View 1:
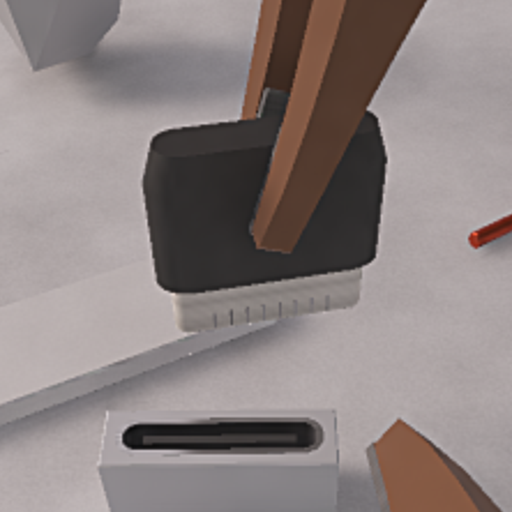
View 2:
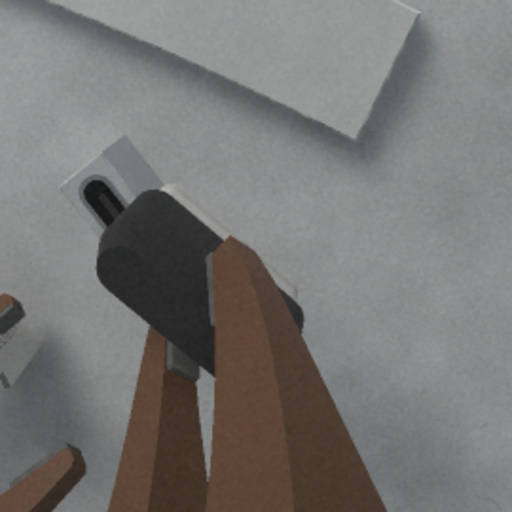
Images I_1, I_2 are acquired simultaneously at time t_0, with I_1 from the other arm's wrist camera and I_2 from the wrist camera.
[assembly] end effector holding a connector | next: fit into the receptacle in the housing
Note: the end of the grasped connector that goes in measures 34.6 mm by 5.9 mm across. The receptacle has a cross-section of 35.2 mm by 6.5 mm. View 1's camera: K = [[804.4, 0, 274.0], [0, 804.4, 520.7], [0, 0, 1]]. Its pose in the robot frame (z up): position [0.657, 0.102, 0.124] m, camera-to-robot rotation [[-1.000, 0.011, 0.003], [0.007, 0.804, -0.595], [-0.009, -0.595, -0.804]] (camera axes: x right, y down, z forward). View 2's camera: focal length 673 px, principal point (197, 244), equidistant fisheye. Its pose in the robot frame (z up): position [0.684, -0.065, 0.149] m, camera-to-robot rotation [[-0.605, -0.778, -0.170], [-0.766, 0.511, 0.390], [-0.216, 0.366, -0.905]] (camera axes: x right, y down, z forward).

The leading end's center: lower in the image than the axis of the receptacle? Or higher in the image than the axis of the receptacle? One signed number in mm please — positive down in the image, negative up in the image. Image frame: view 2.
-6

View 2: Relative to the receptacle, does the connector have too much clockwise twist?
No.

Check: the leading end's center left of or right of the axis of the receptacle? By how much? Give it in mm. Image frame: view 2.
22 mm right

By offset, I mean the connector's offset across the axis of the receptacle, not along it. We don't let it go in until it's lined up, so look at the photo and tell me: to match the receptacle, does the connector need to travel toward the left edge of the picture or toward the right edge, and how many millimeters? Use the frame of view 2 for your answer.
Toward the left edge, 22 mm
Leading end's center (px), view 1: (268, 310)
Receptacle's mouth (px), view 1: (219, 435)
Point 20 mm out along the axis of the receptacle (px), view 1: (211, 350)
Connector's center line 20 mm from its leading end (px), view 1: (267, 213)
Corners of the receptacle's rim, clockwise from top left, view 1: (124, 423), (315, 421), (317, 448), (120, 450)
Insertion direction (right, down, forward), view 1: [0.01, 0.59, 0.80]
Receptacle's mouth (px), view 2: (138, 245)
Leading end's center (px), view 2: (228, 245)
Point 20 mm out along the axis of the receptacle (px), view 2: (107, 282)
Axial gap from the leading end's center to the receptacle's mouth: 11 mm
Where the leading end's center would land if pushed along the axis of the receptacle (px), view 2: (237, 226)
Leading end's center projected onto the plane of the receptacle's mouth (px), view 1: (269, 355)

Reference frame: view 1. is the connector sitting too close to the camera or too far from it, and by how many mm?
too far from the camera, 21 mm

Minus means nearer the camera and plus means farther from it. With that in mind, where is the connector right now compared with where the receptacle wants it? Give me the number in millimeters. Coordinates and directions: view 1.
+21 mm

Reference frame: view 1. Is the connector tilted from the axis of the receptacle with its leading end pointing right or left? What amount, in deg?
0 degrees
